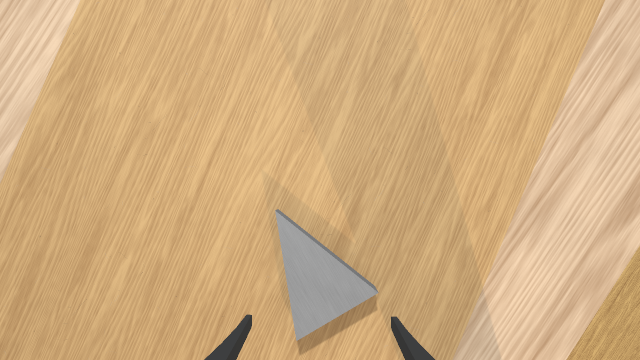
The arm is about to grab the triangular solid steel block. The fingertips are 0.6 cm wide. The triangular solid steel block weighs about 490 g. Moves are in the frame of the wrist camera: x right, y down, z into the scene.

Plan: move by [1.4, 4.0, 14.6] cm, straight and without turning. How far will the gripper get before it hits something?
About 12.3 cm

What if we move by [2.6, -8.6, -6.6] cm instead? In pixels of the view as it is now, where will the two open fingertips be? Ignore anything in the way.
[307, 53] and [590, 55]

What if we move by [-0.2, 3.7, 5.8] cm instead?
[269, 336] and [365, 337]

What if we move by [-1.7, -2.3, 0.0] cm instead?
[211, 266] and [350, 267]

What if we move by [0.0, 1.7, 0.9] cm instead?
[256, 348] and [386, 350]

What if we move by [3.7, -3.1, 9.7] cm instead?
[331, 218] and [410, 218]

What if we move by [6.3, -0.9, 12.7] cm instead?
[360, 240] and [430, 241]
